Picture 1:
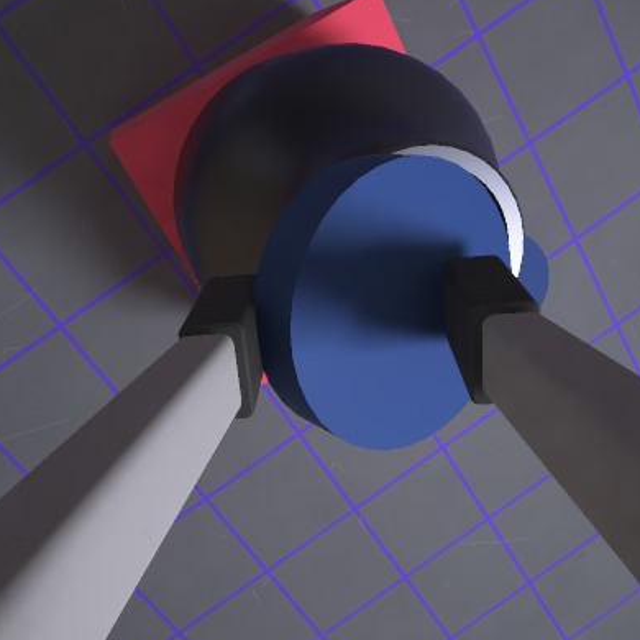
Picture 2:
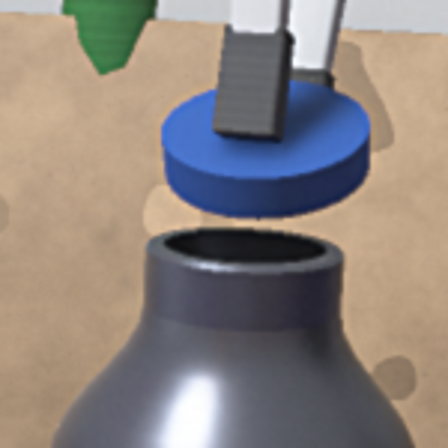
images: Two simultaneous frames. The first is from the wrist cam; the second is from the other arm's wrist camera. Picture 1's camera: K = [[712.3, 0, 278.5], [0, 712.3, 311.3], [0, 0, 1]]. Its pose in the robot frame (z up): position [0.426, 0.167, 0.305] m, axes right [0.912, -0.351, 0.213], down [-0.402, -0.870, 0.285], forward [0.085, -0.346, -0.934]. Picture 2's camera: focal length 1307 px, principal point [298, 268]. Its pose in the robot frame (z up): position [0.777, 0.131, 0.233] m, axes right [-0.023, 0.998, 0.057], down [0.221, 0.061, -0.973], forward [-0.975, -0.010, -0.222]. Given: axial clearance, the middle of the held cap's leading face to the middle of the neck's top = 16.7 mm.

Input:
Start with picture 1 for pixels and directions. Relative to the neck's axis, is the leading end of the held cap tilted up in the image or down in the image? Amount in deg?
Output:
Down, 3.1 degrees

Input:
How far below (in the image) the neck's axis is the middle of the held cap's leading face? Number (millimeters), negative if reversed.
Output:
3

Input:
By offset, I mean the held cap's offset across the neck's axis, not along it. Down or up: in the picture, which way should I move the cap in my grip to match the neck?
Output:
up

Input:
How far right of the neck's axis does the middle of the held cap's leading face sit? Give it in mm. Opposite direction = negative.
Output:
-18

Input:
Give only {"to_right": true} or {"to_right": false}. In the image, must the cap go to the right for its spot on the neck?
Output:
{"to_right": true}

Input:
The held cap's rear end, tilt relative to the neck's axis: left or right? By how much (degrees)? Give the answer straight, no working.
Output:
Right, 21.3 degrees

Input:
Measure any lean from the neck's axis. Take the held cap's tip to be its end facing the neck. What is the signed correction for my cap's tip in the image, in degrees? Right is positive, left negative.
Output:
21.3°

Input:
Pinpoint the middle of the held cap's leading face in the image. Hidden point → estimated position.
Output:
[369, 296]

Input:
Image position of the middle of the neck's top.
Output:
[423, 257]

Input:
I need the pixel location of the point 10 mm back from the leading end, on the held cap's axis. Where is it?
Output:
[407, 306]

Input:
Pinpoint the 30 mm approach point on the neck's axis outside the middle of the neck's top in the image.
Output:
[493, 294]

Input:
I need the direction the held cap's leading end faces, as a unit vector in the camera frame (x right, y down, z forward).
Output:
[-0.55, -0.19, 0.81]

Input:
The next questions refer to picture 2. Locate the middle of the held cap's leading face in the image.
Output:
[267, 167]

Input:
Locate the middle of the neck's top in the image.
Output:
[245, 245]

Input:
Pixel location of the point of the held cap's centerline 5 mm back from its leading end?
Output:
[266, 149]

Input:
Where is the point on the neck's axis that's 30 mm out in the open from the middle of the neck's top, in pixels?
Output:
[251, 120]

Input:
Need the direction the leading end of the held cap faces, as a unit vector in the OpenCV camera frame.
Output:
[0.03, 0.83, 0.56]

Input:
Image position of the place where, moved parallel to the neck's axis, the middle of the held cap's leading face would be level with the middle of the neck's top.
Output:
[264, 232]

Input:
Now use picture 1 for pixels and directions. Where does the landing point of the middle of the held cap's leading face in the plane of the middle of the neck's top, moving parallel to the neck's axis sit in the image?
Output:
[342, 274]

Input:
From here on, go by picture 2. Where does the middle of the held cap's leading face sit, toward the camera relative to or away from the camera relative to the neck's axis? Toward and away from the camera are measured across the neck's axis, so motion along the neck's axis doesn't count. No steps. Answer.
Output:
Away

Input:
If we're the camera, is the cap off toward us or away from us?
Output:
away from us

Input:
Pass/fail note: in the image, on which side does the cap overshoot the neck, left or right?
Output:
Right

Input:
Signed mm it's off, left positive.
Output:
-4 mm

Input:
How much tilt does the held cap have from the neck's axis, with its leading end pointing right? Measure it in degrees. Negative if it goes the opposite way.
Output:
5.5
